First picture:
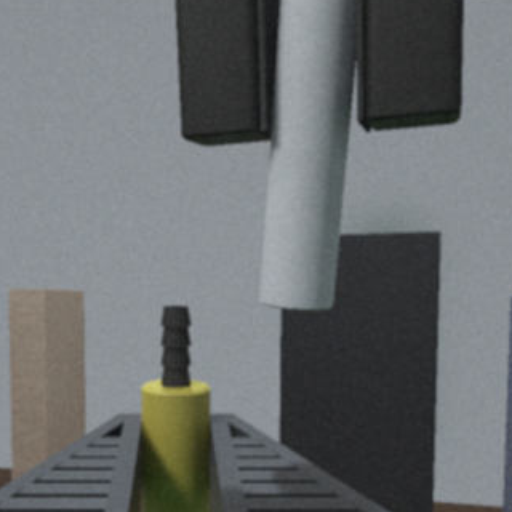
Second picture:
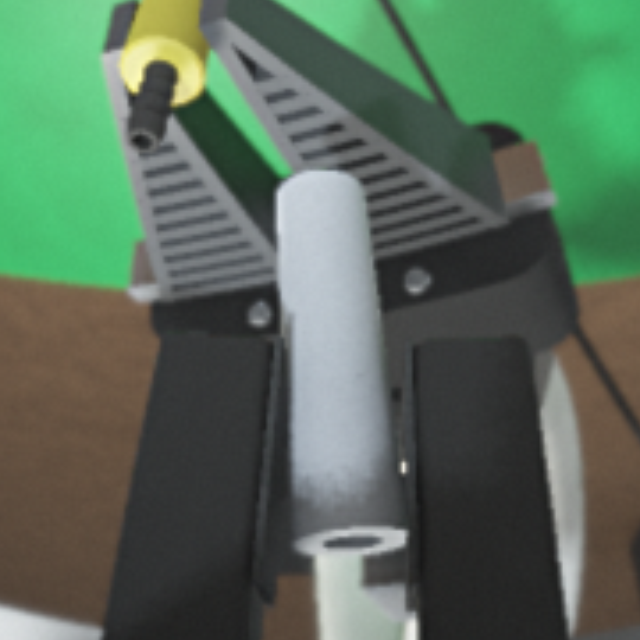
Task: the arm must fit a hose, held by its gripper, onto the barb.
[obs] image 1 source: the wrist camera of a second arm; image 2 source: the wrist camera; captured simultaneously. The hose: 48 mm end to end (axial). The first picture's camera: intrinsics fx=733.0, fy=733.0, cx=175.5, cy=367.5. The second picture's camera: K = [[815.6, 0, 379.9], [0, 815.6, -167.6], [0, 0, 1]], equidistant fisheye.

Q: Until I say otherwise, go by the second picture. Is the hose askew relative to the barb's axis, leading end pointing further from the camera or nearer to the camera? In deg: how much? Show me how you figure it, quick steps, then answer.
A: Leading end at (320, 195)
30 mm back along its center line: (337, 392)
If it were straight, that would be at (318, 386)
The difference has a component of 5.9 px further from the camera
At about 4.29 px/mm, that's 5.9 / 4.29 = 1.4 mm
Its back end leans asin(1.4 / 30) = 3° that way, so its leading end points nearer to the camera
Answer: 3 degrees nearer
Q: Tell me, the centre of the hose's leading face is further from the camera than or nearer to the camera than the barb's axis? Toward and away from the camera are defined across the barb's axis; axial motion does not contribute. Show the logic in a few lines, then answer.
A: The second picture: leading end at (320, 195), barb at (142, 141)
The first picture: leading end at (295, 304), barb at (176, 306)
Let g be the gap along the axis, d the offset away from the second picture's camera, and s the offset to the right in the second picture
s ≈ 24.6 mm
In the second picture it looks 0.9 mm out along the axis: 0.72 g + 0.69 d - 0.11 s = 0.9
In the first picture it looks 0.3 mm out along the axis: 1.0 g - 0.08 d - 0.05 s = 0.3
Solving: g = 1.8 mm, d = 3.3 mm
Answer: further
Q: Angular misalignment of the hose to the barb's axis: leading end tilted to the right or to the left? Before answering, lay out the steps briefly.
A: Leading end at (320, 195)
30 mm back along its center line: (337, 392)
If it were straight, that would be at (318, 386)
The difference has a component of 20.9 px to the right
At about 9.09 px/mm, that's 20.9 / 9.09 = 2.3 mm
Its back end leans asin(2.3 / 30) = 4° that way, so its leading end points to the left
Answer: left
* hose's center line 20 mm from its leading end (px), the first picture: (306, 176)
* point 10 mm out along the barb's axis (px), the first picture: (176, 250)
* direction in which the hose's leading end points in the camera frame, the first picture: [-0.04, 0.97, 0.25]
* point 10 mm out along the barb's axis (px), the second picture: (127, 195)
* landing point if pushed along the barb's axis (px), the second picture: (320, 186)
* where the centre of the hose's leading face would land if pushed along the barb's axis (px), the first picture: (295, 315)
